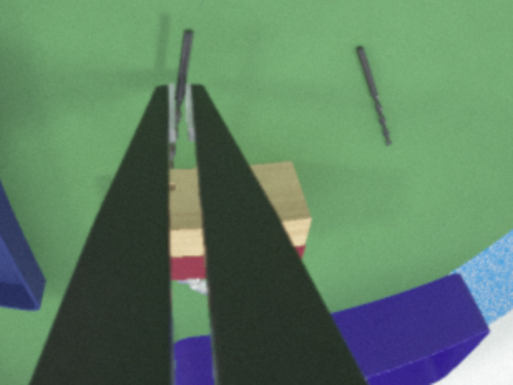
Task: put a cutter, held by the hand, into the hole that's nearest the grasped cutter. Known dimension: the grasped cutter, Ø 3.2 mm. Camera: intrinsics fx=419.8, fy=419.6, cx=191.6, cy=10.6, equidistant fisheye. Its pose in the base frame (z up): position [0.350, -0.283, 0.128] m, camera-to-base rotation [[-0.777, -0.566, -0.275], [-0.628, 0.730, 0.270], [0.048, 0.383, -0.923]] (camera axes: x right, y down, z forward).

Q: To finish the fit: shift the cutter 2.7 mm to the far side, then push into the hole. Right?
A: No. Swing the cutter's tail end 9° left, pivoting on its leading end. Then make that move, and guide it straight in.

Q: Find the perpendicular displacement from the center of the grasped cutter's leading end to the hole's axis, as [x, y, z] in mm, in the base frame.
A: [0.2, 0.2, -2.7]

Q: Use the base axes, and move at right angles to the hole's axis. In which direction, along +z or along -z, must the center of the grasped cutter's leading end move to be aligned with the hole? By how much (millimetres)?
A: -z, 2.7 mm

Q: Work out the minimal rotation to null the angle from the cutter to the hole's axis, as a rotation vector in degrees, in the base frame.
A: [0, 0, 9]
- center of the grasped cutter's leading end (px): (169, 166)
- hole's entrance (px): (170, 187)
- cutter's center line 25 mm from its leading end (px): (177, 113)
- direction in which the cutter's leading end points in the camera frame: [-0.13, 0.92, 0.37]

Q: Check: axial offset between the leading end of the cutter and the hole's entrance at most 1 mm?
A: no
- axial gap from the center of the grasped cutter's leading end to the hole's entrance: 13.9 mm
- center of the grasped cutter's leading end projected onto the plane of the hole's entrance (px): (171, 192)
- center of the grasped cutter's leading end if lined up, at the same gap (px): (168, 162)
